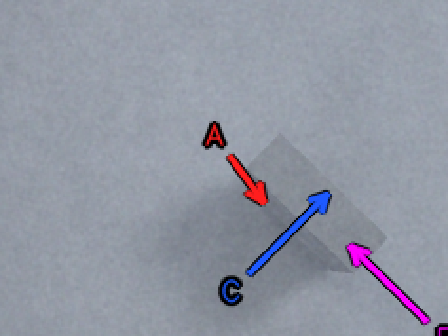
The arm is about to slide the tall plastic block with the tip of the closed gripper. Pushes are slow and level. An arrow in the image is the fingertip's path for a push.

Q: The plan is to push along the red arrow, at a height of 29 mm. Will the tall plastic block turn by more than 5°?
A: Yes.
